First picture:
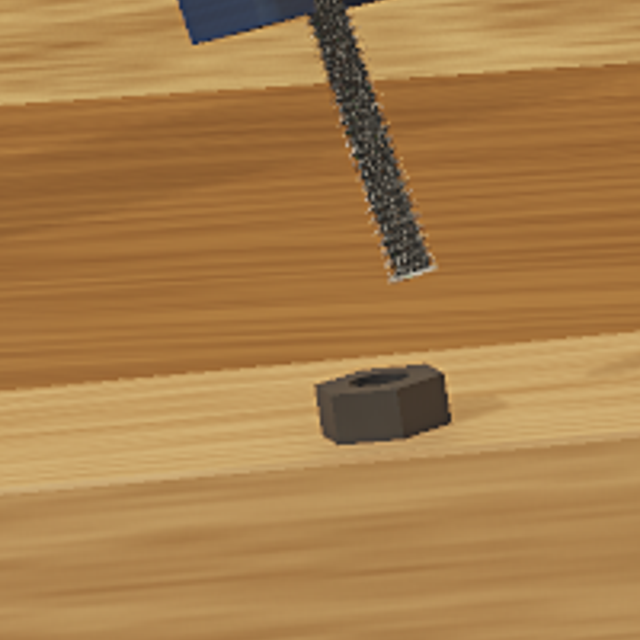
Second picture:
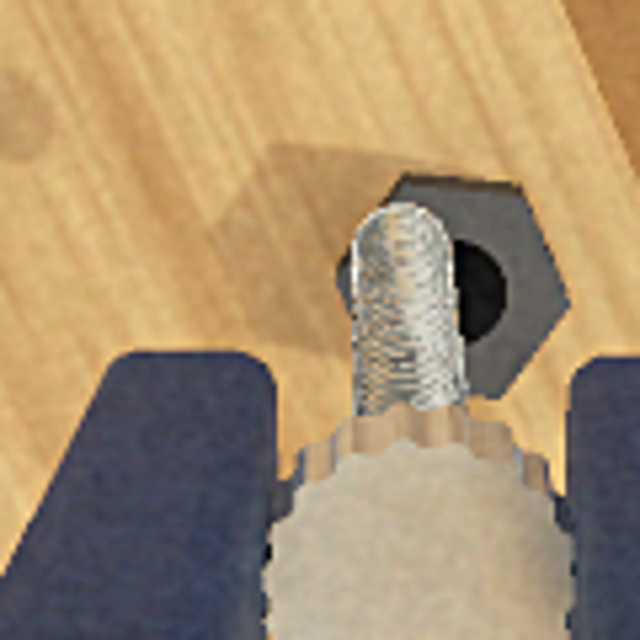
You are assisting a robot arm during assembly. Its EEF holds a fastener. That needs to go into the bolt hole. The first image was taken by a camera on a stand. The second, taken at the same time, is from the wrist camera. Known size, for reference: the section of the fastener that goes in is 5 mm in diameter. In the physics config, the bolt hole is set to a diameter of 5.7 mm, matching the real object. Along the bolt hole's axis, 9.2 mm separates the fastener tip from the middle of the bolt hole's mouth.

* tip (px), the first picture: (414, 276)
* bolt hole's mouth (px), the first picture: (379, 379)
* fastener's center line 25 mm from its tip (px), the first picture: (328, 17)
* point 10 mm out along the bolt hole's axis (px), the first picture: (362, 274)
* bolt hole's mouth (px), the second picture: (453, 293)
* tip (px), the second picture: (400, 249)
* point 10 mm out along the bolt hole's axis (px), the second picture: (457, 329)
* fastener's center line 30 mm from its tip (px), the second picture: (416, 523)
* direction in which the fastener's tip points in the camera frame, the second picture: [-0.03, -0.45, 0.89]
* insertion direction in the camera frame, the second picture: [-0.01, -0.26, 0.97]
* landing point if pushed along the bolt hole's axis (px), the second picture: (400, 221)
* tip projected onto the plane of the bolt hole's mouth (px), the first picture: (429, 372)
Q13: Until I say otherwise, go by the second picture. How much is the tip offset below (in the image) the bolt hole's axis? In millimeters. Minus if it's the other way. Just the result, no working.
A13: -3.8
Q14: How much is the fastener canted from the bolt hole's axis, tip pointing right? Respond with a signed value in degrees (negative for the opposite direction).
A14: -1
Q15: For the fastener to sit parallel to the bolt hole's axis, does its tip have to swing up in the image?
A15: no
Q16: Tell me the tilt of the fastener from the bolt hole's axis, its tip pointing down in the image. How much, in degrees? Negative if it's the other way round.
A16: -12
